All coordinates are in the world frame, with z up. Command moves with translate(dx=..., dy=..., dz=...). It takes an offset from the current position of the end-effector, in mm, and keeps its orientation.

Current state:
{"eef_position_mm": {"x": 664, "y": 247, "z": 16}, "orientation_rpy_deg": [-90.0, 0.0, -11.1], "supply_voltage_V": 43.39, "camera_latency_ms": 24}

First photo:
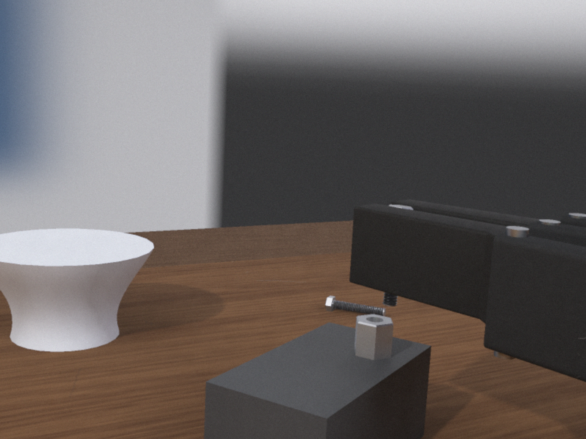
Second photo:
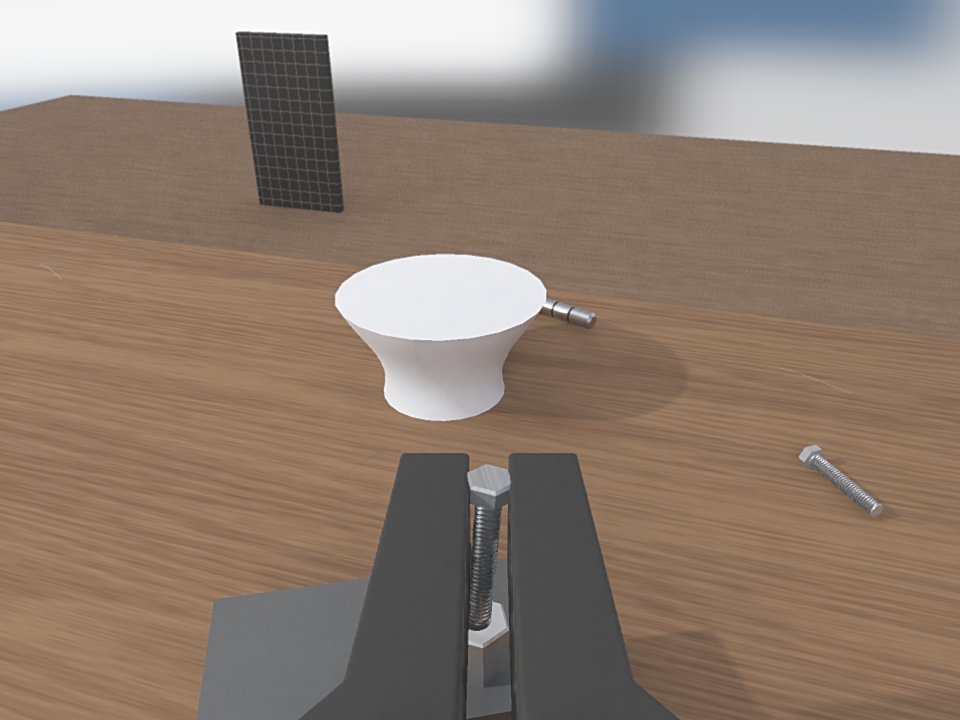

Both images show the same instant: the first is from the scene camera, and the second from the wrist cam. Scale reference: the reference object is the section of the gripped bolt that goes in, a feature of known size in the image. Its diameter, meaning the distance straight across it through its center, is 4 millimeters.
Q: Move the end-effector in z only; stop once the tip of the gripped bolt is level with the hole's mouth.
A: translate(dx=0, dy=0, dz=-5)
